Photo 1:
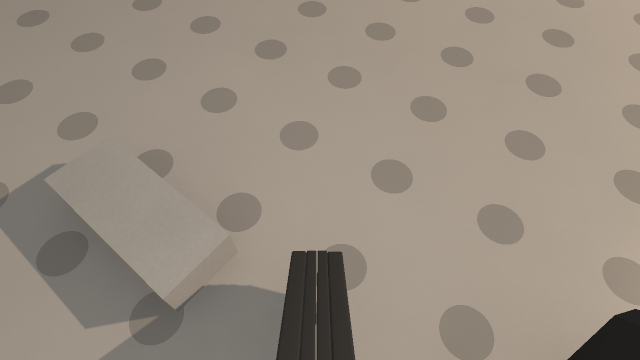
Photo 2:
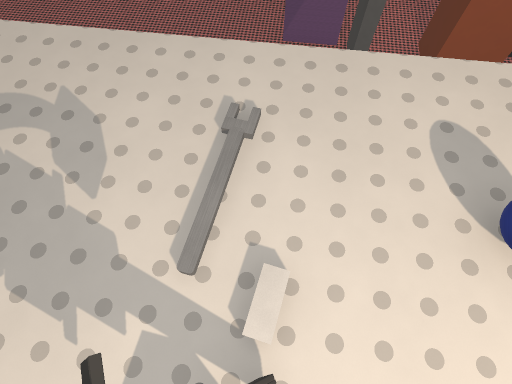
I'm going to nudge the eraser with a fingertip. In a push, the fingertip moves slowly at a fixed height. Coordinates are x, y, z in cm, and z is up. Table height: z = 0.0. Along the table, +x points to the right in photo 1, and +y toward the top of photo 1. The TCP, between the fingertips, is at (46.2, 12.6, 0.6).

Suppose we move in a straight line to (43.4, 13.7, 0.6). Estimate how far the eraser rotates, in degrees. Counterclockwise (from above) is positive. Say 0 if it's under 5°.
0

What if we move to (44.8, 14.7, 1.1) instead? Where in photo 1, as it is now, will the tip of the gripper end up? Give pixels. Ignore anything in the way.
(261, 194)

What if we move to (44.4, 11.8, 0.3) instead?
(238, 316)
